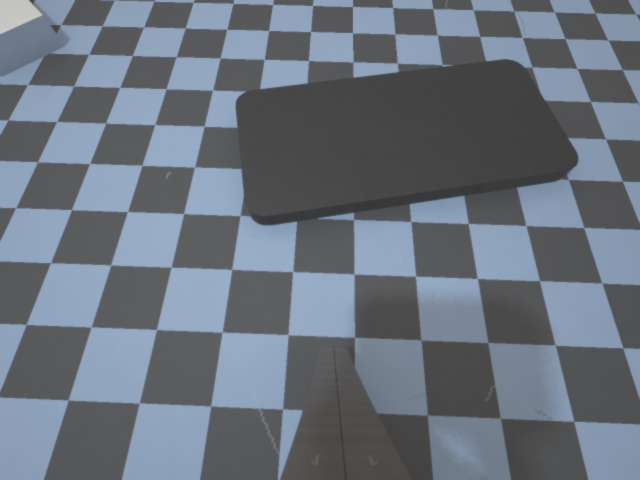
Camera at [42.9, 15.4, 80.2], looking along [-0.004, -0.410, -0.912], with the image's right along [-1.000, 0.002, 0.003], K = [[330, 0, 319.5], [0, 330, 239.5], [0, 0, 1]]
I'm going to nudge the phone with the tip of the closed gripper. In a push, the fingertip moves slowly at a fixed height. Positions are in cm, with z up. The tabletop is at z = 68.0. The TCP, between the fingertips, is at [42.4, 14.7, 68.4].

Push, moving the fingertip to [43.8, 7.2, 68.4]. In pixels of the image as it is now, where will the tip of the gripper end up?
[296, 176]

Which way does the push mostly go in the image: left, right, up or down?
up

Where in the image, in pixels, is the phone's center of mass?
[397, 134]

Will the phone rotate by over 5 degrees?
Yes
